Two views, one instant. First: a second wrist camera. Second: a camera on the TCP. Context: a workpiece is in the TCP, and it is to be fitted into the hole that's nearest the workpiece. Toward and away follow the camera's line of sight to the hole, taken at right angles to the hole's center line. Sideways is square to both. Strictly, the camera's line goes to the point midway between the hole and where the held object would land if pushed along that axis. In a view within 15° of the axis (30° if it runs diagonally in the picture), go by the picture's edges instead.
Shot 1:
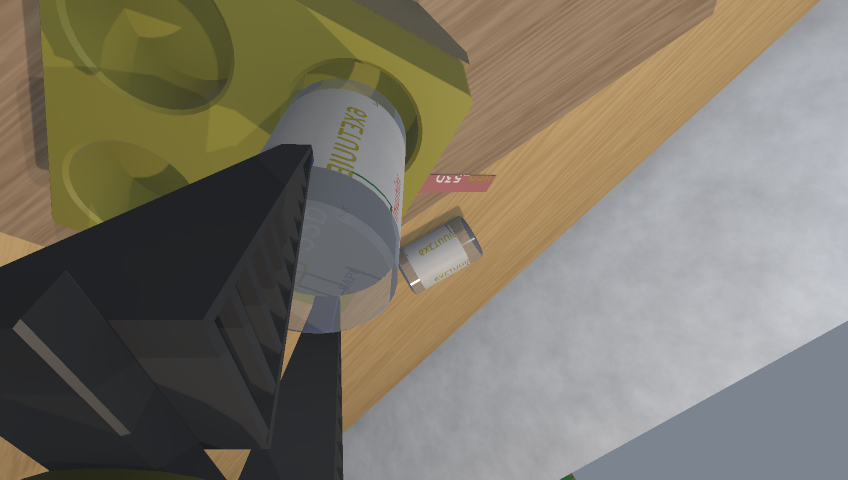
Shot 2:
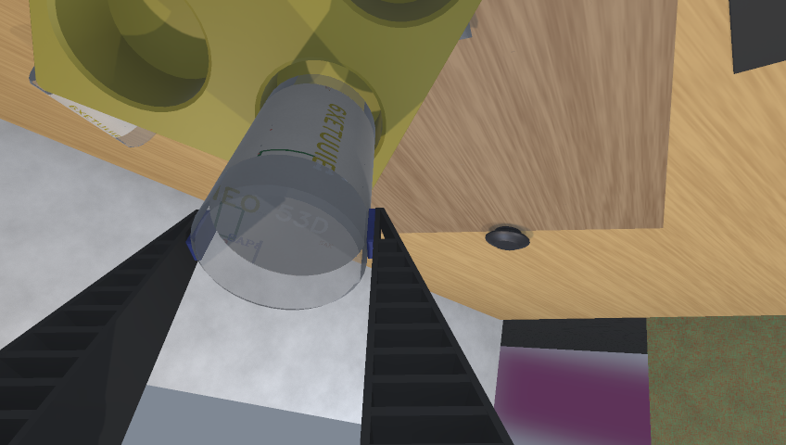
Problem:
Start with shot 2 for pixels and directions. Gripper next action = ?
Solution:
It's lined up and straight, so slide it straight in.
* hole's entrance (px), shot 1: x=352, y=131
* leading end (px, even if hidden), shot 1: x=346, y=137
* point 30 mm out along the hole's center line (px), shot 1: x=343, y=162
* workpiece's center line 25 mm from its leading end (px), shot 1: x=338, y=164
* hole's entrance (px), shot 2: x=321, y=124
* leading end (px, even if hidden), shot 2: x=320, y=128
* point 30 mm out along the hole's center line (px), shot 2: x=312, y=153
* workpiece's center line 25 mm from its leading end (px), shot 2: x=312, y=153
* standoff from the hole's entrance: 7.8 mm
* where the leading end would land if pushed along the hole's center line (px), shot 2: x=322, y=121
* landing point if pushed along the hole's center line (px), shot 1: x=348, y=130
